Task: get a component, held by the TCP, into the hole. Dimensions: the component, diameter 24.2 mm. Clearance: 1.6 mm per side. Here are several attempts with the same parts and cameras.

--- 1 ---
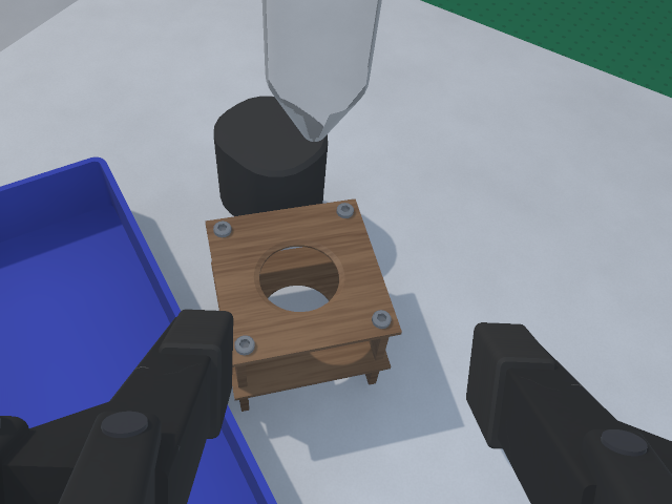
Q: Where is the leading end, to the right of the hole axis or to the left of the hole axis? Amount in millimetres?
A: 2.0 mm right
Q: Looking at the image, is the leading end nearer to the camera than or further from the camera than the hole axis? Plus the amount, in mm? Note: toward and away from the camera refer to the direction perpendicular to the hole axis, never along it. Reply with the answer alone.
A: 1.6 mm further
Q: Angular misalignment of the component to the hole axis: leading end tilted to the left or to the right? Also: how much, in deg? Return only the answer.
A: 0°
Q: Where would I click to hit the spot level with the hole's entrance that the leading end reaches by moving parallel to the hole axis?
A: [305, 272]

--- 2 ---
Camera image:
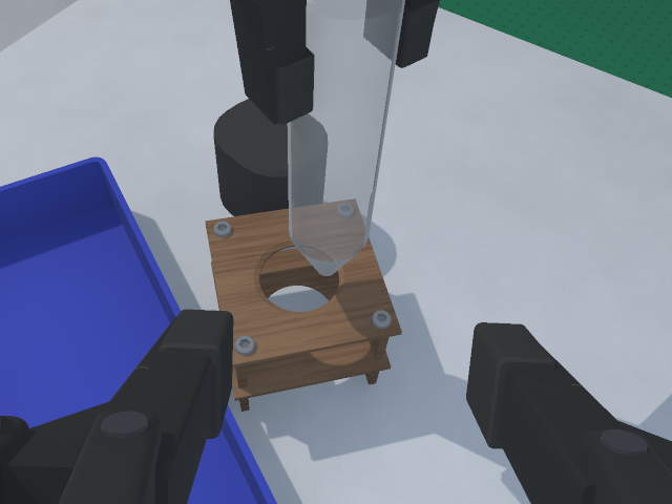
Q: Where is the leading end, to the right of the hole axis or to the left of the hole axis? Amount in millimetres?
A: 8.8 mm right
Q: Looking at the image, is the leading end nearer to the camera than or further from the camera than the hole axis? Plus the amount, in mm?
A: 2.6 mm nearer
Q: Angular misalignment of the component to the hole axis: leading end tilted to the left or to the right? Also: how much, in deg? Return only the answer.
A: 1° right
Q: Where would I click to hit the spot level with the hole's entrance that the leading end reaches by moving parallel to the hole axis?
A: [324, 284]

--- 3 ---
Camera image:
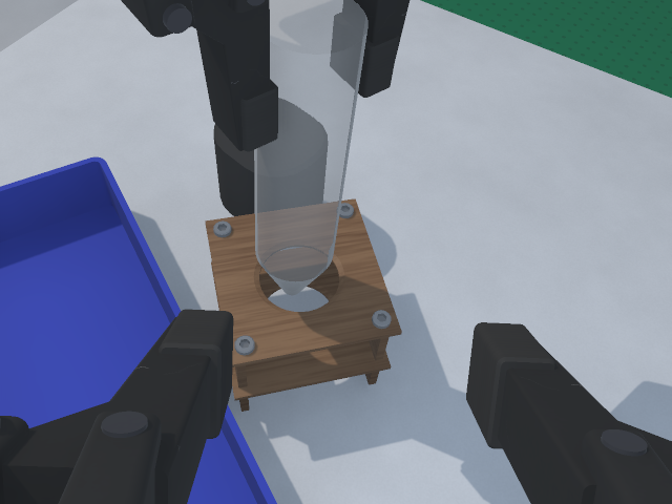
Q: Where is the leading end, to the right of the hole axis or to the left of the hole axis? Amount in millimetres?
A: 2.4 mm left
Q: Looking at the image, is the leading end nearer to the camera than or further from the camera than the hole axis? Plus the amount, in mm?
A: 5.1 mm nearer
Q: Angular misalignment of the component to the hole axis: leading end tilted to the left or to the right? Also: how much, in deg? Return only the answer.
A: 1° left
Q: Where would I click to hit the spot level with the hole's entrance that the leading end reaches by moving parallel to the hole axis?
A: [291, 288]

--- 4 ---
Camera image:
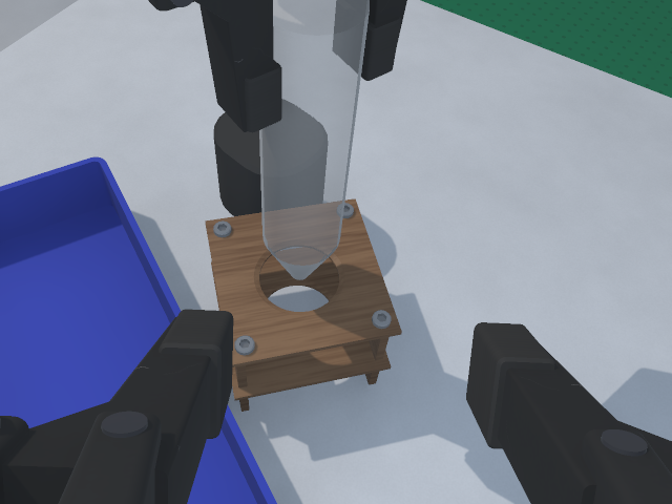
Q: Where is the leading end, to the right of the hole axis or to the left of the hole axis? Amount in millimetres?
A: 0.0 mm
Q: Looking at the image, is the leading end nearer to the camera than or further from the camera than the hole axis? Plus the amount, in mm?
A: 0.0 mm
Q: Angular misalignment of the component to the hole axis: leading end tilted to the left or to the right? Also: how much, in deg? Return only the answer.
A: 0°
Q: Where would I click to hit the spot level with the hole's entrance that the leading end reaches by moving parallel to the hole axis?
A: [299, 275]

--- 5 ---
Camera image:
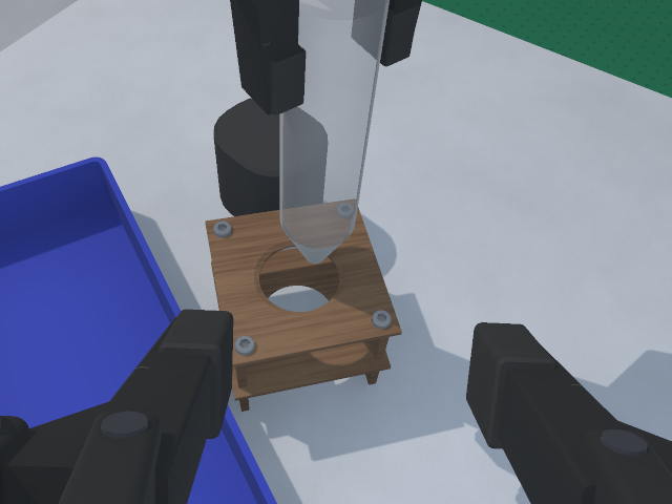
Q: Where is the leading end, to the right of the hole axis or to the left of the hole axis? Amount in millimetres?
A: 4.8 mm right
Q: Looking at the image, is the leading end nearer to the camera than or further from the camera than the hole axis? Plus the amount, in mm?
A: 7.5 mm further
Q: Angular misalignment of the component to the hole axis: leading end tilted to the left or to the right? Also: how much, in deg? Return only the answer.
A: 0°
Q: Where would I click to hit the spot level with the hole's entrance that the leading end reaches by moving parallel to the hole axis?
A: [314, 258]

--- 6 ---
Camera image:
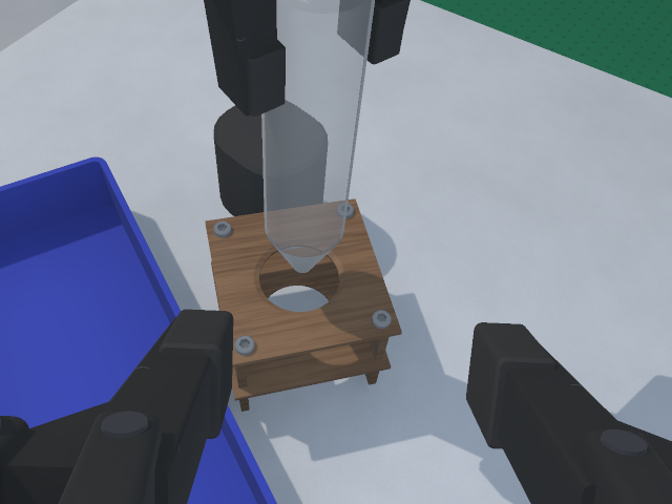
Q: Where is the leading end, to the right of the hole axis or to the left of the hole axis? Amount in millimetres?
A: 0.8 mm right
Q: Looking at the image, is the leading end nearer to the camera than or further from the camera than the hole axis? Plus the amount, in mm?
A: 1.0 mm nearer
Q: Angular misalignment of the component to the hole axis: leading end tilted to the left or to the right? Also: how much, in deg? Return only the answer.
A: 0°
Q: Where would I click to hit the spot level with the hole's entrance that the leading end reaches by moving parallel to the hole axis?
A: [301, 278]

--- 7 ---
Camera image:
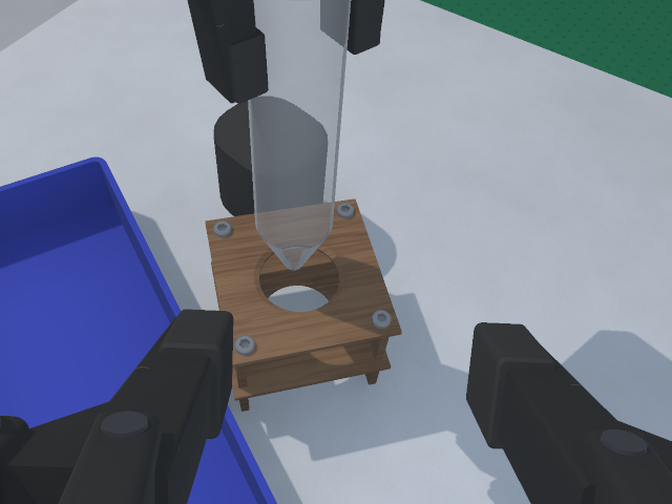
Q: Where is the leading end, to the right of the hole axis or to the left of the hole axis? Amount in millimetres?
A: 2.2 mm left
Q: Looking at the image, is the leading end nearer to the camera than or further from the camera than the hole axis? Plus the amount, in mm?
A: 2.4 mm further
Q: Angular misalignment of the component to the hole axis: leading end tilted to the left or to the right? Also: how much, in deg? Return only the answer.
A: 1° right
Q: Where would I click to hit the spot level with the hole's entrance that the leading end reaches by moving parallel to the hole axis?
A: [293, 269]

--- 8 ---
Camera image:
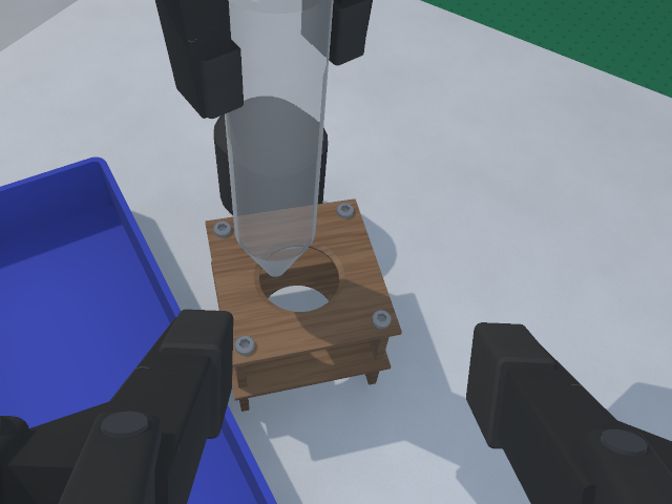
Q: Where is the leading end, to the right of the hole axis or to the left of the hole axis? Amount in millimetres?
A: 8.0 mm left
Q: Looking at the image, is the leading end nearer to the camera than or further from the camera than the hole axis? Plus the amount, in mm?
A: 3.4 mm nearer
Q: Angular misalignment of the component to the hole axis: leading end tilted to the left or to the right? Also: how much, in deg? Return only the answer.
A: 0°
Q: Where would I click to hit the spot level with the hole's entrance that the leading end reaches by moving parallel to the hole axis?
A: [275, 283]
